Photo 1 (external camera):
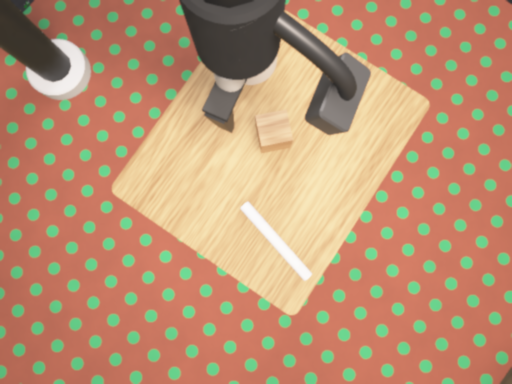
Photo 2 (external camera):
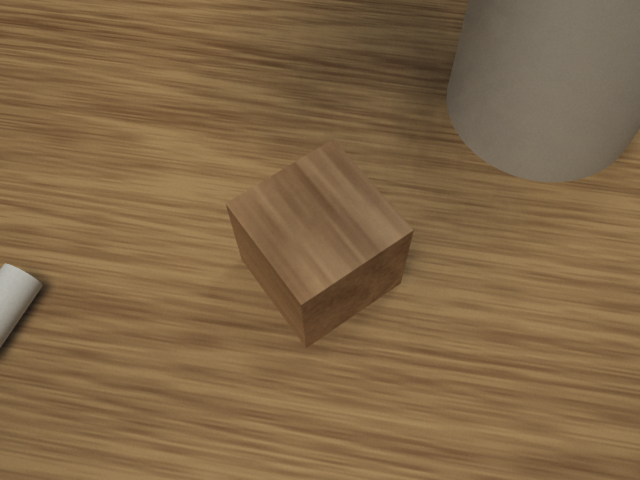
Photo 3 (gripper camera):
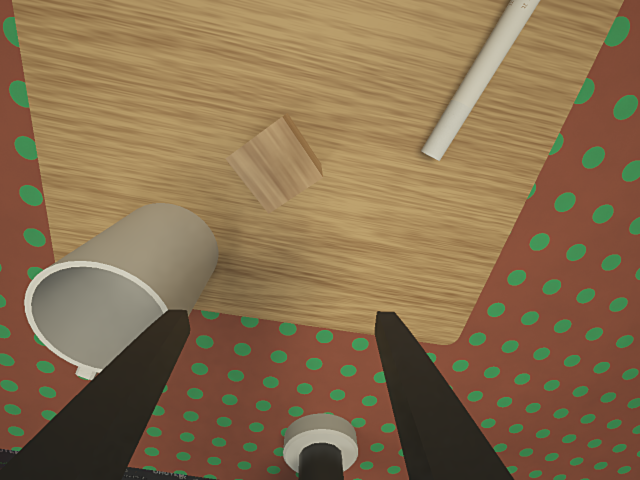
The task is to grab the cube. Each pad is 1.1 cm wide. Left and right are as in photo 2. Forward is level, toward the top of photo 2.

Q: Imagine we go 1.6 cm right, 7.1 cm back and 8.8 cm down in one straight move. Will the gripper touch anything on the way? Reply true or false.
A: false
